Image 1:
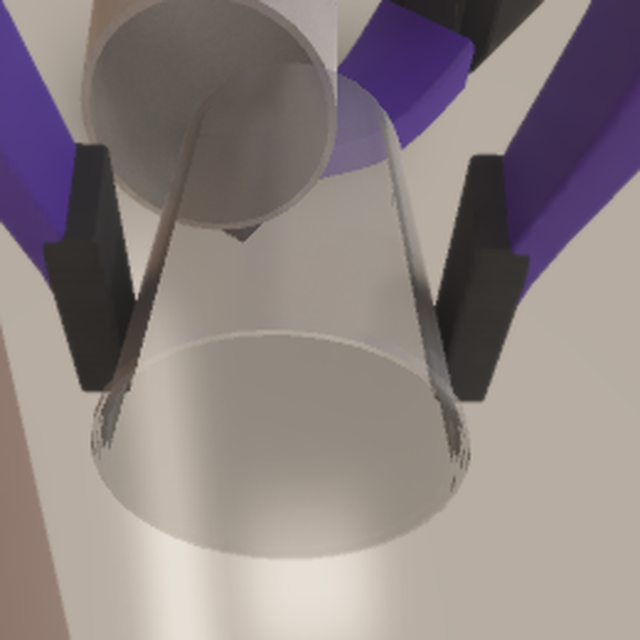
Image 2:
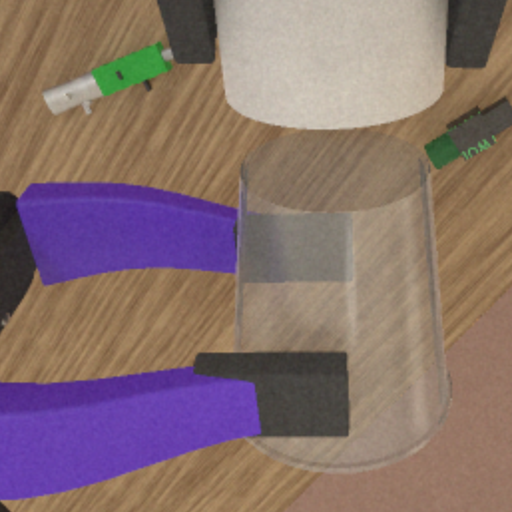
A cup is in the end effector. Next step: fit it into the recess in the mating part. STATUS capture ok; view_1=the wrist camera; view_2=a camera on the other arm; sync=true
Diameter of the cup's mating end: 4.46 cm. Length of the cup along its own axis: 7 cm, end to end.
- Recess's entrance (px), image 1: (209, 124)
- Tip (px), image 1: (290, 174)
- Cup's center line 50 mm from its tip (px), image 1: (283, 373)
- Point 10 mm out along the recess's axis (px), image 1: (207, 159)
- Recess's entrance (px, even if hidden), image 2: (334, 86)
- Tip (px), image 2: (334, 166)
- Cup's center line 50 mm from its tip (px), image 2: (338, 332)
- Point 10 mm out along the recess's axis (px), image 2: (335, 125)
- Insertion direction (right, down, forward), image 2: [-0.04, -0.80, -0.59]
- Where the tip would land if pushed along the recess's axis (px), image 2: (332, 112)
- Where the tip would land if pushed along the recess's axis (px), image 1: (292, 128)
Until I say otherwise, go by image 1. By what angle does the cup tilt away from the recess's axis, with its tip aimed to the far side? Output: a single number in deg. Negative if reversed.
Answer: 1
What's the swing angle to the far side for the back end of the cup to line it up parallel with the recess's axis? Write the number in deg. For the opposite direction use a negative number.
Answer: 1
